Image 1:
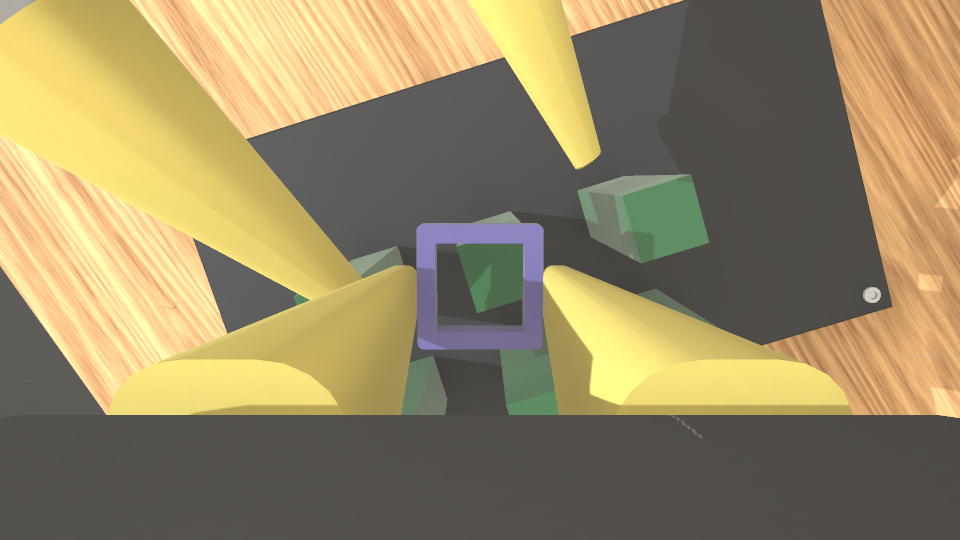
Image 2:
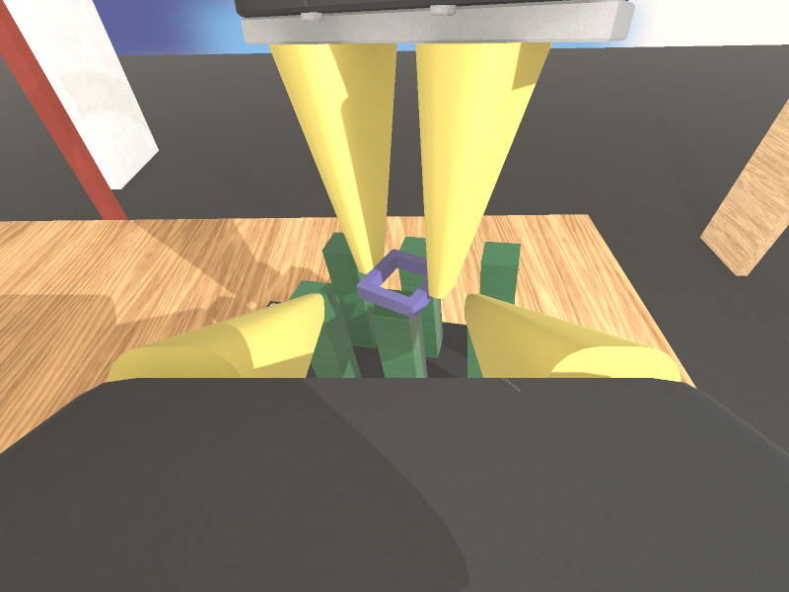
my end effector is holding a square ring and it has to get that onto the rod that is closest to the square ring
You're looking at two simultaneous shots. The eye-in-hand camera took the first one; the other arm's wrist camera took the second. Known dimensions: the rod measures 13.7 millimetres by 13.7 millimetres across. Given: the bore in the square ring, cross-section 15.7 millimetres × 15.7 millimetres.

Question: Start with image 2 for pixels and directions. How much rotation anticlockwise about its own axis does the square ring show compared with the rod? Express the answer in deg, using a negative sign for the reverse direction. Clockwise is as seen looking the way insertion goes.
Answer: -17
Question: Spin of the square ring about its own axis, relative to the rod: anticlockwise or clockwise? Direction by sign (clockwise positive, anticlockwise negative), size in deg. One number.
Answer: 17
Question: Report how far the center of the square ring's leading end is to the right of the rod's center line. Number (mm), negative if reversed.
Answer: 4.0
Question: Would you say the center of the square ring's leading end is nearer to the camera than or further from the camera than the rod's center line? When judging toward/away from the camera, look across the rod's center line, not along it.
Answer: Nearer
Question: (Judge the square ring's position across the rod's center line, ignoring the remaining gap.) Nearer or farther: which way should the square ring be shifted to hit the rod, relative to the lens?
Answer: Farther
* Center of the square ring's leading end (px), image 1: [479, 283]
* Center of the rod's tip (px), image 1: [500, 269]
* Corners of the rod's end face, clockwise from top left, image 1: [456, 246], [524, 225], [544, 292], [477, 313]
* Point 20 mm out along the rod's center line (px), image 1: [503, 285]
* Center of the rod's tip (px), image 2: [394, 303]
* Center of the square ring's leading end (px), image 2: [404, 287]
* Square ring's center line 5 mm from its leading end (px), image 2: [402, 276]
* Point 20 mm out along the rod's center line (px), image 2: [387, 258]
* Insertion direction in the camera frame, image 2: [0.12, 0.73, 0.67]
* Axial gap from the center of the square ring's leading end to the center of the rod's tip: 7.7 mm
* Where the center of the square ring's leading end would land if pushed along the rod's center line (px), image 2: [406, 304]
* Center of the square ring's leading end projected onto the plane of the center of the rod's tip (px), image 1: [479, 277]
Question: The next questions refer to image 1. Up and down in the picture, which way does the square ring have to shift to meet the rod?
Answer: Up
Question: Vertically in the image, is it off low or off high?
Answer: Low
